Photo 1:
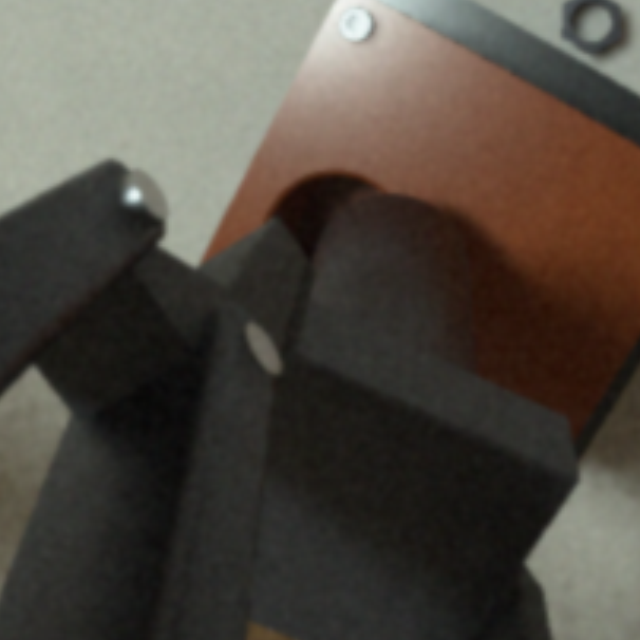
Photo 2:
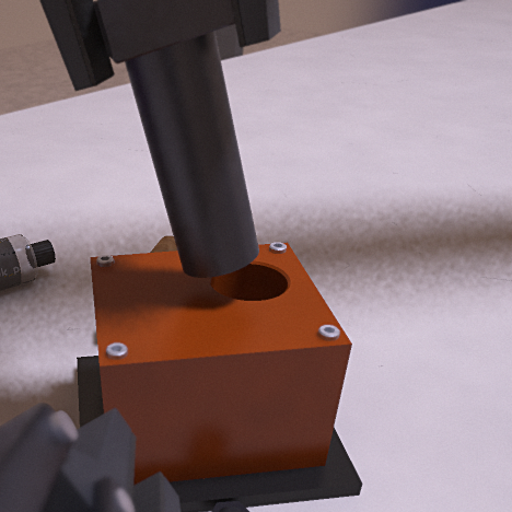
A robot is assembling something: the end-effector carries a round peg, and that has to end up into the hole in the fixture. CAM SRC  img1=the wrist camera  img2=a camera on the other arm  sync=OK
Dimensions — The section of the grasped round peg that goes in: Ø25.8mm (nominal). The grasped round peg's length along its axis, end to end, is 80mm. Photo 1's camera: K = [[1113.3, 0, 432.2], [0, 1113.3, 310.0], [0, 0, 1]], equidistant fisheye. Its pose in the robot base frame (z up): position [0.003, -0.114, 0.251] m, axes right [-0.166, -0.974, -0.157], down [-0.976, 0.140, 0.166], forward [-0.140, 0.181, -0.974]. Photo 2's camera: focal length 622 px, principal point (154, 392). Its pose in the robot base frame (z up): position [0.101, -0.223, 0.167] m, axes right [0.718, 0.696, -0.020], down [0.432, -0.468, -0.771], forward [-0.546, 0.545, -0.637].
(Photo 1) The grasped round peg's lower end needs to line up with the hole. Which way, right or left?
left
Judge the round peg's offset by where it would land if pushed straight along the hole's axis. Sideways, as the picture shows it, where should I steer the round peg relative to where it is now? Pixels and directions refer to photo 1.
Further left
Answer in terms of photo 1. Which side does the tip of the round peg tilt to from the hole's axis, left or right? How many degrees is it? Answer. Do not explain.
left, 9 degrees
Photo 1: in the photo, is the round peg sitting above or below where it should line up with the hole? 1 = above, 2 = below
2
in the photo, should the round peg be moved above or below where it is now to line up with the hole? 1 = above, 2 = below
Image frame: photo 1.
1
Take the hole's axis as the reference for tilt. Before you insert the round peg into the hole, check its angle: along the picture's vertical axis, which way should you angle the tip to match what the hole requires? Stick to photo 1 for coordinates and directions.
Down
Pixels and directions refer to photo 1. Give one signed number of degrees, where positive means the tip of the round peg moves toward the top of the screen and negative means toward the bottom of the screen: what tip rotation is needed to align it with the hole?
-13
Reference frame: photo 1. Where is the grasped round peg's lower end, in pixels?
(391, 267)
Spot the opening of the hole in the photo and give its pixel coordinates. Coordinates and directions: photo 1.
(334, 248)
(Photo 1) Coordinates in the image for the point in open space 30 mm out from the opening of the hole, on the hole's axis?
(287, 270)
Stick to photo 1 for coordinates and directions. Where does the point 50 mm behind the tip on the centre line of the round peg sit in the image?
(378, 407)
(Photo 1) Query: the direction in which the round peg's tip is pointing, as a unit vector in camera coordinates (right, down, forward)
[0.00, -0.39, 0.92]
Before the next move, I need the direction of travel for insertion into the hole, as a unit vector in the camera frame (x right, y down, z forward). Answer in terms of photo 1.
[0.16, -0.17, 0.97]
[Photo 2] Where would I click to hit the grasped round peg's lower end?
(220, 259)
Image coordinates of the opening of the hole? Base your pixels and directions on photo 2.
(249, 279)
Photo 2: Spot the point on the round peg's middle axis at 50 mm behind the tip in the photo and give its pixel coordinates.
(182, 100)
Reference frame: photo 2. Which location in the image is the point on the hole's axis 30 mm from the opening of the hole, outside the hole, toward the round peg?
(256, 196)
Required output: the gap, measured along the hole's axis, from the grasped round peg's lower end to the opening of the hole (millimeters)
11.4 mm
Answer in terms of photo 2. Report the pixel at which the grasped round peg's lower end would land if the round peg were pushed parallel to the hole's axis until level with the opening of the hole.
(218, 289)
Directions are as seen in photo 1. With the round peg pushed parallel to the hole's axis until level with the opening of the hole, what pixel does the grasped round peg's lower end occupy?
(403, 258)
